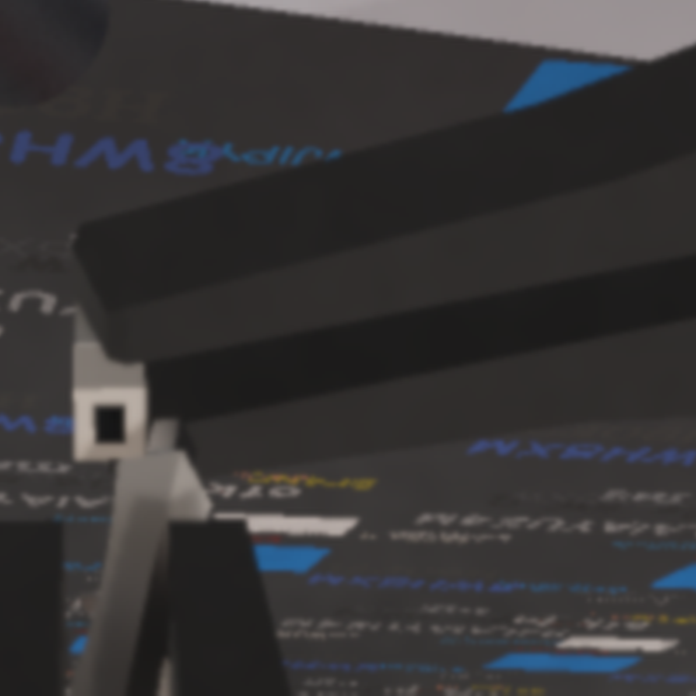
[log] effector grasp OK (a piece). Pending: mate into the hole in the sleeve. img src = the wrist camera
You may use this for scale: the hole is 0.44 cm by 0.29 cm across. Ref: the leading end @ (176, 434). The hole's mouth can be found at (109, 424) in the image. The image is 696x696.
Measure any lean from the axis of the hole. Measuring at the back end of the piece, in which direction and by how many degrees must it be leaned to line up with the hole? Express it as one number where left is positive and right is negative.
-13°

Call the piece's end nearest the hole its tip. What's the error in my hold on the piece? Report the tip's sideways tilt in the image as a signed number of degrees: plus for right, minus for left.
13°

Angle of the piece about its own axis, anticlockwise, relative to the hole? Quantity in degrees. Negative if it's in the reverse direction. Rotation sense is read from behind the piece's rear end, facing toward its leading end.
22

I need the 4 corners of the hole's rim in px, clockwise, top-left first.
(94, 405), (125, 404), (125, 443), (94, 443)

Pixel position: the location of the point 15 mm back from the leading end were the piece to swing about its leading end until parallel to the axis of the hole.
(184, 551)

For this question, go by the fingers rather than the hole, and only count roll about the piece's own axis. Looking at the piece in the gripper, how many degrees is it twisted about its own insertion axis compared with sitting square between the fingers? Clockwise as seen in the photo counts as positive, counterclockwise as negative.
-23°

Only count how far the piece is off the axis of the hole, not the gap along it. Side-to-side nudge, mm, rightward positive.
-6.1 mm

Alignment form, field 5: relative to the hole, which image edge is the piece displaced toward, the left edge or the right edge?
Right edge

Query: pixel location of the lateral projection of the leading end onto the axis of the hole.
(110, 438)

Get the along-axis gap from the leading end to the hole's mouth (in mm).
1.9 mm

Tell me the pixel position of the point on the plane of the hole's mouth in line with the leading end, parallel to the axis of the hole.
(175, 420)

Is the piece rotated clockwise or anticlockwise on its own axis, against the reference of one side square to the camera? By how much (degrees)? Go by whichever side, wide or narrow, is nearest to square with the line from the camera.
Anticlockwise, 32 degrees

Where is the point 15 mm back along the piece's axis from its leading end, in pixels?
(145, 567)

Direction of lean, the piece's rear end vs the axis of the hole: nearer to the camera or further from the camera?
Further

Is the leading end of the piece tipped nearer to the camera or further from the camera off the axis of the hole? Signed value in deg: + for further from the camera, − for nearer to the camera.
-8

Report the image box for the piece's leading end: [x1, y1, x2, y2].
[154, 416, 197, 452]
